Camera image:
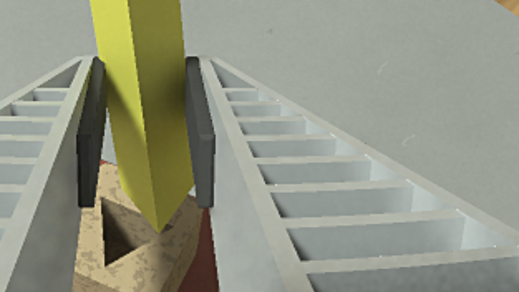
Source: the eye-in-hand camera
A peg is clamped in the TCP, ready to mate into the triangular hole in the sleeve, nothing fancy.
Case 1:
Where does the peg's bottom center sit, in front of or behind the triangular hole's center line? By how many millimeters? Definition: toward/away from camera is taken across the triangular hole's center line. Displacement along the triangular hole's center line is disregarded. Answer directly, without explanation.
behind, 1.6 mm
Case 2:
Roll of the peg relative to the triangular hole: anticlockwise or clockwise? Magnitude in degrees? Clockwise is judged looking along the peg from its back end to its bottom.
anticlockwise, 25°
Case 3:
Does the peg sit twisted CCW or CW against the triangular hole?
It sits twisted 25° CCW.
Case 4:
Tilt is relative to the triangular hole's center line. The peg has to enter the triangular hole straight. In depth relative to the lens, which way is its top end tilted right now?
Away from the lens
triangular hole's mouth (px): (126, 229)
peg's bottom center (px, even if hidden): (158, 202)
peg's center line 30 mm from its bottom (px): (140, 61)
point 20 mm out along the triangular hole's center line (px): (127, 165)
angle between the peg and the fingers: 69°
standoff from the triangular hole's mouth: 6.8 mm
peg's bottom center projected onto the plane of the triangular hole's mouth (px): (157, 223)
